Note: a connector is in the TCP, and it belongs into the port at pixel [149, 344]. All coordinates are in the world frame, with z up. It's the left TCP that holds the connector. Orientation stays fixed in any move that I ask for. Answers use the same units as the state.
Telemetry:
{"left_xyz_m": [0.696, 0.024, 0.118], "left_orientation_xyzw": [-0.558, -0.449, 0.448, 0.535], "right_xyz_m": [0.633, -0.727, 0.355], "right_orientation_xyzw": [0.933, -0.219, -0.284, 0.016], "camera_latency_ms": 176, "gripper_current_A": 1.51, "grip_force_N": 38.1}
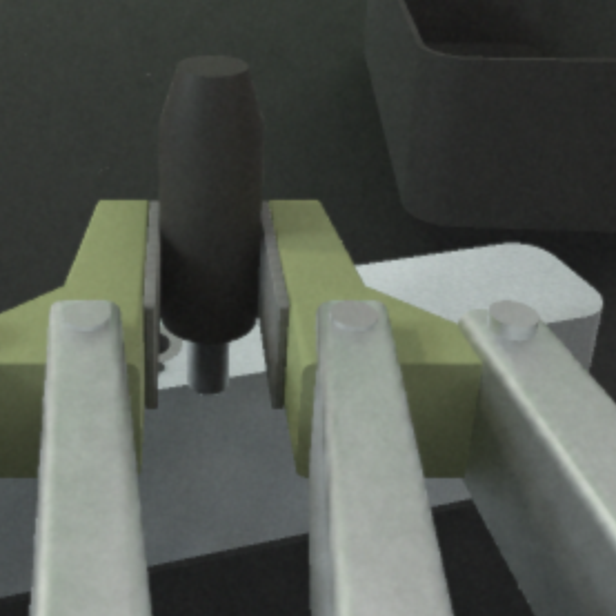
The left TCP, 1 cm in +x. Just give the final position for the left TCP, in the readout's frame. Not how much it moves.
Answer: [0.706, 0.024, 0.118]
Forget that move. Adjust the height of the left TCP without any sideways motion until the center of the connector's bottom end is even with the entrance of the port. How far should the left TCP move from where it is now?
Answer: [0.000, 0.000, -0.003]
